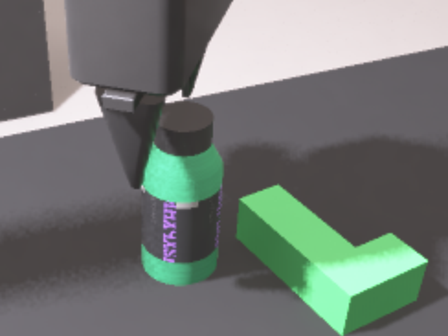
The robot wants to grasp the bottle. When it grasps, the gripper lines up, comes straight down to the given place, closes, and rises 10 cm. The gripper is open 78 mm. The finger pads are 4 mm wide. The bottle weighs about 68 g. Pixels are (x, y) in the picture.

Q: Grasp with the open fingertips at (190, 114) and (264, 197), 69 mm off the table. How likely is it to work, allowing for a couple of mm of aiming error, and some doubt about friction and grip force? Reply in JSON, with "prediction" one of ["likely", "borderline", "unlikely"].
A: {"prediction": "unlikely"}
